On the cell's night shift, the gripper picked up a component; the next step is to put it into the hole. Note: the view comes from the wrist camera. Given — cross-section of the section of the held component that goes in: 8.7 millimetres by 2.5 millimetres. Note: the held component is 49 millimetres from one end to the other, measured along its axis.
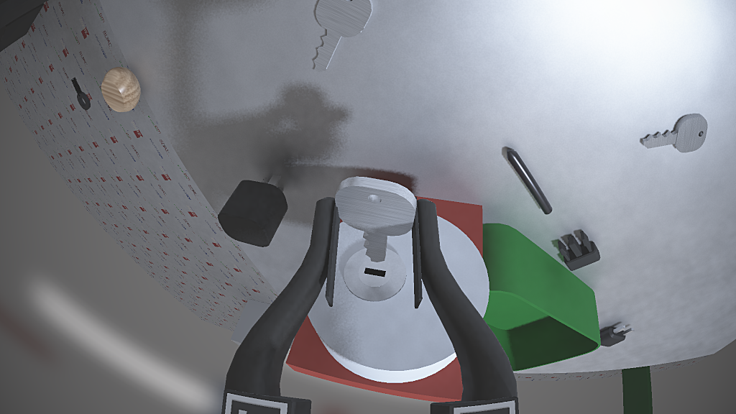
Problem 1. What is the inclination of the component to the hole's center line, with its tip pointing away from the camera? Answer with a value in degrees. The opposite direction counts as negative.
+8
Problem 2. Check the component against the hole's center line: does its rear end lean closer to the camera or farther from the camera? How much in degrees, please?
8° closer
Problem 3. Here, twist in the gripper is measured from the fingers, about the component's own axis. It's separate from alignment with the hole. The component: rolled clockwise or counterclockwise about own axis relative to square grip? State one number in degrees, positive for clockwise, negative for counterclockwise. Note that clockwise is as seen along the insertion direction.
+11
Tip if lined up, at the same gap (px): (374, 258)
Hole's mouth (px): (374, 272)
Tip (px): (374, 259)
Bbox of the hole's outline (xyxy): [363, 267, 386, 277]
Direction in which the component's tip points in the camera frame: [0.01, 0.58, 0.82]
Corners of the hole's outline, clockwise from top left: (365, 267), (386, 271), (384, 277), (363, 273)
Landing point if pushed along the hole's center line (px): (375, 272)
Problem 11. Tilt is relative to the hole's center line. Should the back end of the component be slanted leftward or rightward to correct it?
It should be slanted leftward.
